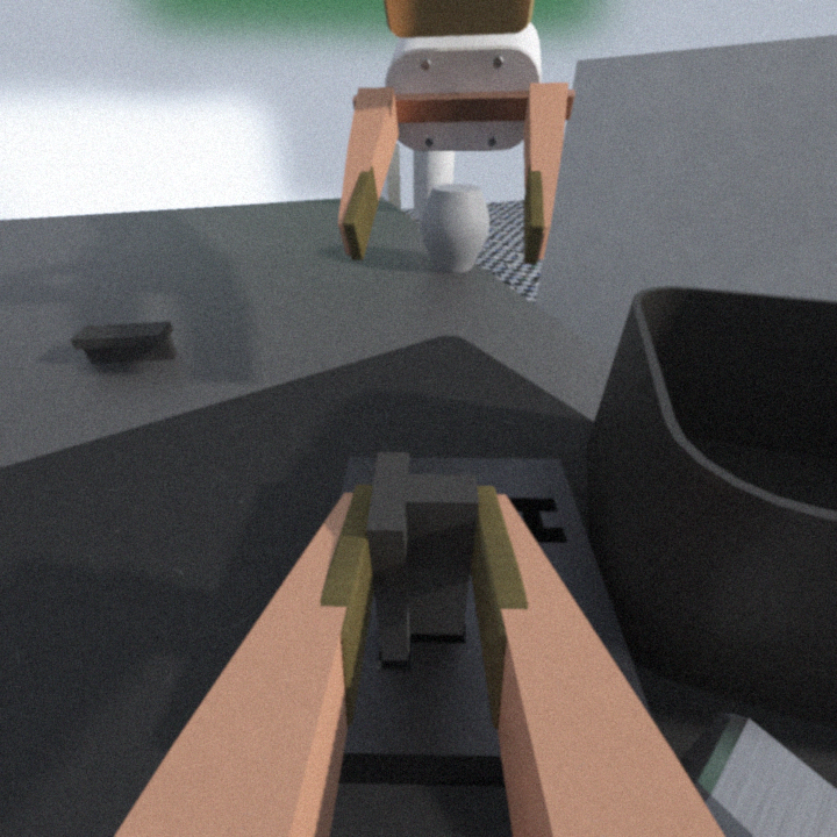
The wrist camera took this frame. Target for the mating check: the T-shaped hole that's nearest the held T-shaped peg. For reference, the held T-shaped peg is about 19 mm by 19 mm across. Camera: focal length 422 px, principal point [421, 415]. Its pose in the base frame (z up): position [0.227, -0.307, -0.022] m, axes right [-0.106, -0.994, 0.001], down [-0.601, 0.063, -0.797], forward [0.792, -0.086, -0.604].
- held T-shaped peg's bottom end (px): [423, 620]
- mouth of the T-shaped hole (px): [423, 625]
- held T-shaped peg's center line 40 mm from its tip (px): [424, 515]
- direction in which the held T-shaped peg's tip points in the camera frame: [0.00, 0.80, 0.60]
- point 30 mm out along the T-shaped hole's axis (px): [424, 554]
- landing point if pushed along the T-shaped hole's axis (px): [423, 624]
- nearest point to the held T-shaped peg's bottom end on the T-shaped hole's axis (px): [423, 621]
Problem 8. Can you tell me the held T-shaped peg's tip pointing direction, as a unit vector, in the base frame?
[0.00, 0.00, -1.00]
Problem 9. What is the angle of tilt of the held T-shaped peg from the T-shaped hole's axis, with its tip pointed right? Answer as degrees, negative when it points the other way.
0
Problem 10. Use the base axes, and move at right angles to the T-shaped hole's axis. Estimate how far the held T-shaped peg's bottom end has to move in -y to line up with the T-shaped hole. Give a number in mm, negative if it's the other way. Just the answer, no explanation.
0
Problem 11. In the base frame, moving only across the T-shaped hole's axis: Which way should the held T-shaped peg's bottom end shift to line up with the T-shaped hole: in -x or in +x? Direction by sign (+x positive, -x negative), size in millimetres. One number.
0
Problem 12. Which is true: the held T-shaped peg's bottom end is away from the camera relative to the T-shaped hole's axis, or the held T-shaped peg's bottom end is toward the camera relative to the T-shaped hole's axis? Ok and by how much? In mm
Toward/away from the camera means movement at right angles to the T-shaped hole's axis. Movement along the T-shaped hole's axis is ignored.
0 mm
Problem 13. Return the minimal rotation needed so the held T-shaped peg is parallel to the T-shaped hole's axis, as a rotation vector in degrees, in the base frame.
[0, 0, 0]
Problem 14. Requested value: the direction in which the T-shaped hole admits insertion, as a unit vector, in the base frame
[0.00, 0.00, -1.00]
